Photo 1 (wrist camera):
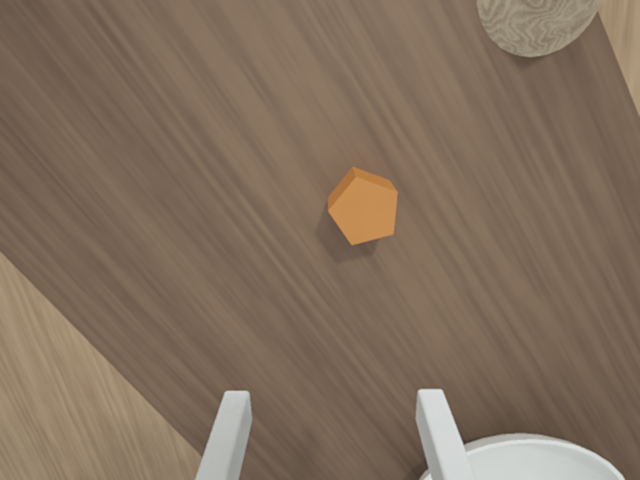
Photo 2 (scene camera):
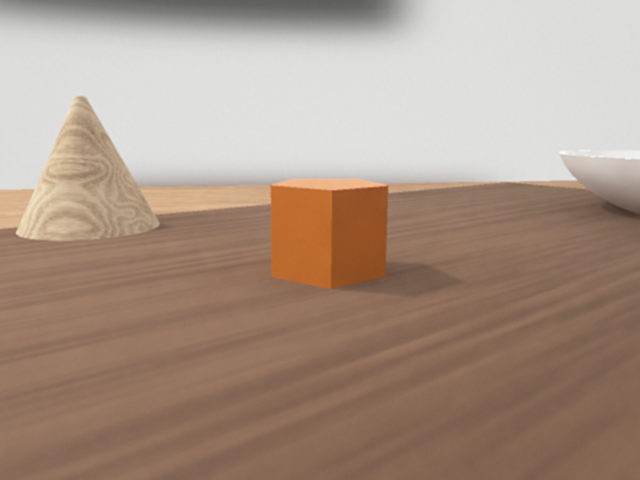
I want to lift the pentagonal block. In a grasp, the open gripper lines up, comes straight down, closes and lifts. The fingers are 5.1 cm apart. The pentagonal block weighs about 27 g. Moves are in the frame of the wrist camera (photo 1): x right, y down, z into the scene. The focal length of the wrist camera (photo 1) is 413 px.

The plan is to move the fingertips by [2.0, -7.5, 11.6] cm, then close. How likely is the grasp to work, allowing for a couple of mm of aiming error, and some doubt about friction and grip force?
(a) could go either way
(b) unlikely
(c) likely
c

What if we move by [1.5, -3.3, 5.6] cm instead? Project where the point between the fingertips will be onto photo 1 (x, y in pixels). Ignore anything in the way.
[362, 280]

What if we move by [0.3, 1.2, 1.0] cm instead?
[341, 427]
